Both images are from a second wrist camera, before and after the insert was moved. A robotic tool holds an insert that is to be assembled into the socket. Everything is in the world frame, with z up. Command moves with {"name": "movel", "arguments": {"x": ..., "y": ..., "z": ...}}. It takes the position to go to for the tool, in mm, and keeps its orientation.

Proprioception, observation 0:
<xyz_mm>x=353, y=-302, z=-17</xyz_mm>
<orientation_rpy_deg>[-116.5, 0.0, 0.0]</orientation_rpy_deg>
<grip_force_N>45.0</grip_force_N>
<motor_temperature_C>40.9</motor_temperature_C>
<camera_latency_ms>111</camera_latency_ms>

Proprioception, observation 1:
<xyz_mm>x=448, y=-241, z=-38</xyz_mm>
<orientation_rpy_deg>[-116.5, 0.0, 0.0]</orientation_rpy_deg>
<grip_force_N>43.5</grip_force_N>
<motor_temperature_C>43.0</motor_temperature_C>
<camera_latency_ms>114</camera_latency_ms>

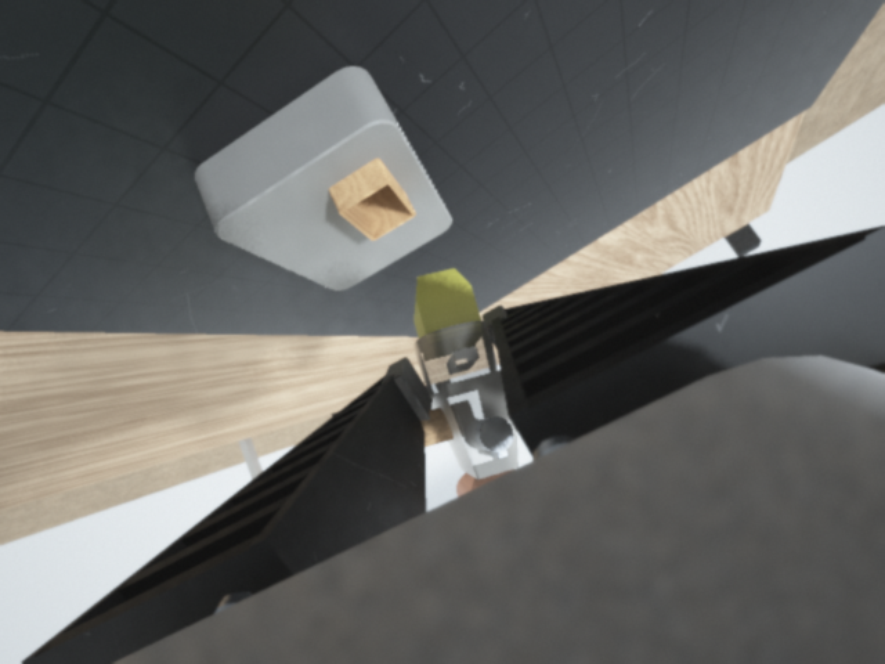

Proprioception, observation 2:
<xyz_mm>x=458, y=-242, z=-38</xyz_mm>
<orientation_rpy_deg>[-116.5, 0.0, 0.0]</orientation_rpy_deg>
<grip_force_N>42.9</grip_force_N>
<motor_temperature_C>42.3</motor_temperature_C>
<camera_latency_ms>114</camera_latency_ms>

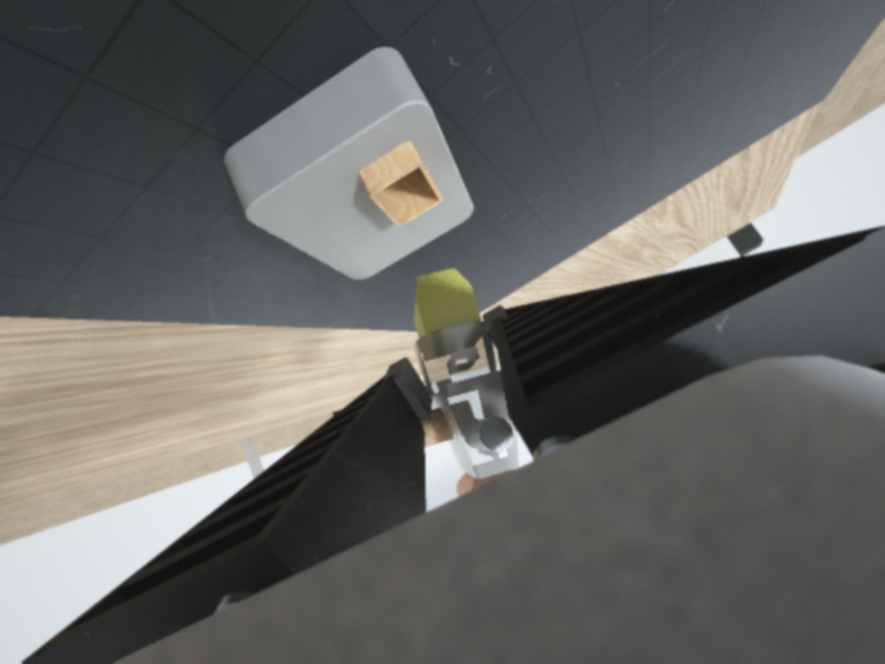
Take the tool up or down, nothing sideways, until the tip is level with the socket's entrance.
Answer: {"name": "movel", "arguments": {"x": 458, "y": -242, "z": -69}}
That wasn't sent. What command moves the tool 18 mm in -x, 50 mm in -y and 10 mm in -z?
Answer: {"name": "movel", "arguments": {"x": 440, "y": -292, "z": -48}}
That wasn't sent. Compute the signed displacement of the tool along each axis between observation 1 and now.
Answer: x=10, y=-1, z=0
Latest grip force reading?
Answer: 42.9 N
